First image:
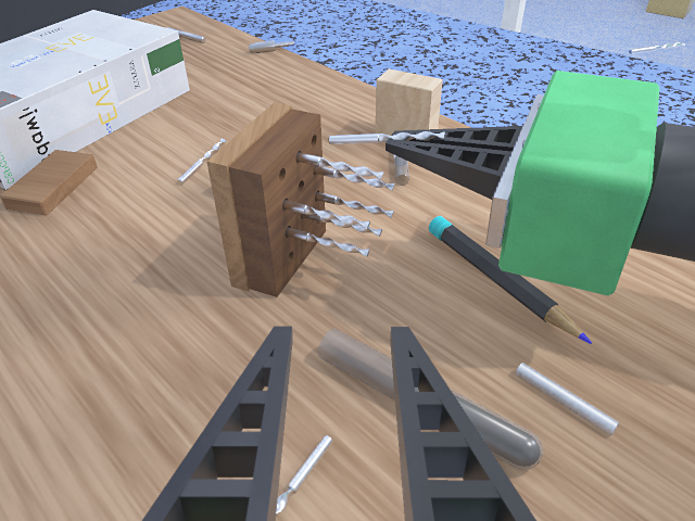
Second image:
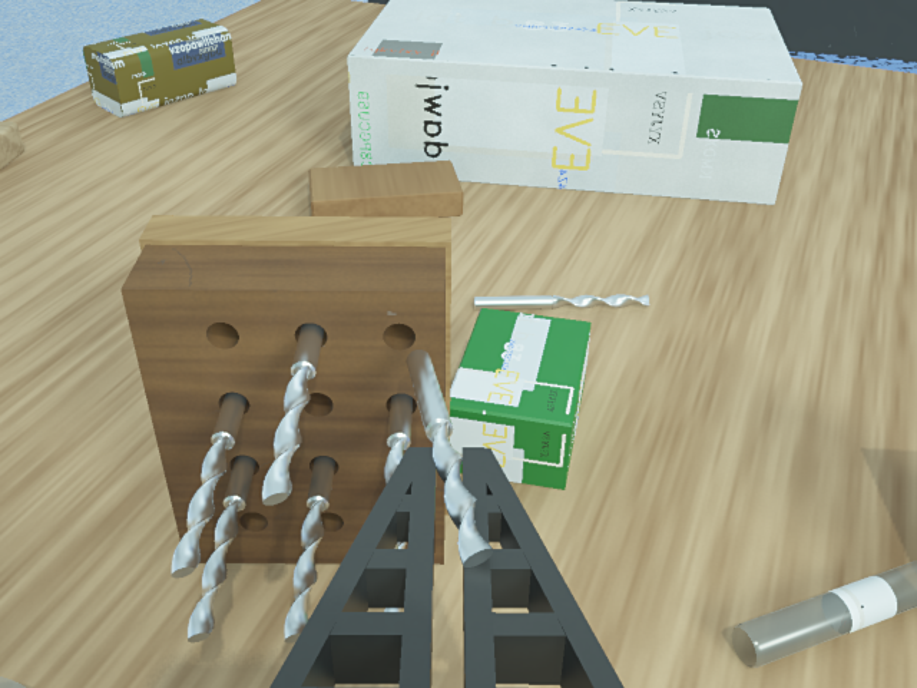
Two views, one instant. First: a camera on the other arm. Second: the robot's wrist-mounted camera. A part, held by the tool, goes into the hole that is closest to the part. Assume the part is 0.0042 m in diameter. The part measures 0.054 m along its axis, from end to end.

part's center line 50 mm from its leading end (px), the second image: [471, 536]
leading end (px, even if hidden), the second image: [418, 359]
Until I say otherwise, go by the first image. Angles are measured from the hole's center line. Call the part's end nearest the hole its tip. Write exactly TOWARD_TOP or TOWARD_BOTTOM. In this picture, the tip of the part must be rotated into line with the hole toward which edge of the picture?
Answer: TOWARD_TOP
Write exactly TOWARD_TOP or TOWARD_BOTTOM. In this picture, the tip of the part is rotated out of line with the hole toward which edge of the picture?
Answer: TOWARD_BOTTOM
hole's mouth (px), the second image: [399, 337]
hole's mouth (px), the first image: [314, 140]
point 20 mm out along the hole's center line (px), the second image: [393, 407]
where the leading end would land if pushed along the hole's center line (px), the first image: [317, 137]
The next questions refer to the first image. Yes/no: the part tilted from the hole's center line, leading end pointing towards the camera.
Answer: yes
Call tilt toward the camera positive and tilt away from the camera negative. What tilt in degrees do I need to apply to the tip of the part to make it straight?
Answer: -3°
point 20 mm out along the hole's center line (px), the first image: [352, 148]
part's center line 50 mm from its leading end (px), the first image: [435, 135]
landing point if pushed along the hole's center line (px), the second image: [419, 337]
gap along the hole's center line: 6.6 mm
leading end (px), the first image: [329, 140]
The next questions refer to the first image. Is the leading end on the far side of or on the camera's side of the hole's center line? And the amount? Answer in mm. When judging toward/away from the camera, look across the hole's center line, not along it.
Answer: far side, 3.1 mm
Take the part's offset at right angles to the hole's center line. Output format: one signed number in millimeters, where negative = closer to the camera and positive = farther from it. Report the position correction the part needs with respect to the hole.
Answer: -3.1
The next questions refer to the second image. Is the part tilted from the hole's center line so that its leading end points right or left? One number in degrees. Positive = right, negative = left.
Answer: -9
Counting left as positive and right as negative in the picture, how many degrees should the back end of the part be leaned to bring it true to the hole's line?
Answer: 9°
